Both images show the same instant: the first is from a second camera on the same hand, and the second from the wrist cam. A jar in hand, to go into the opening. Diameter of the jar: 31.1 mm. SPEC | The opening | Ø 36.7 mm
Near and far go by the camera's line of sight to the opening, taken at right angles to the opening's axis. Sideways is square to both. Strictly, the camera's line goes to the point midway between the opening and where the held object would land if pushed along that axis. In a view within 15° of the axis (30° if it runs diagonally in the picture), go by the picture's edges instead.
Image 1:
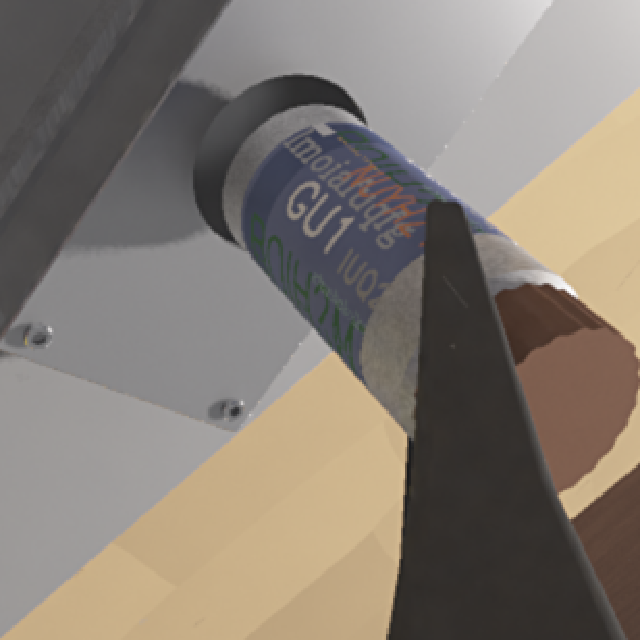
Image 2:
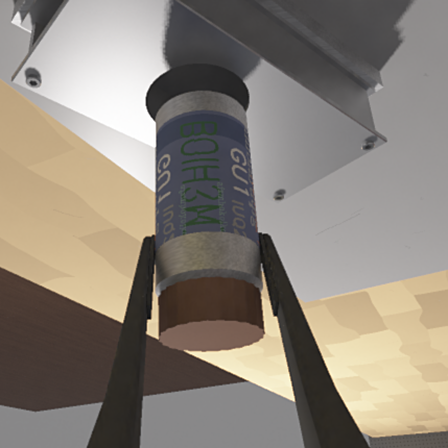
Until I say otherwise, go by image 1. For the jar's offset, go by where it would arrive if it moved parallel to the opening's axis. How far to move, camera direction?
1.4 mm away from the camera.
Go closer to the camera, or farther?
Farther.
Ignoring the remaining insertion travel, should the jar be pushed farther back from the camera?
Yes.
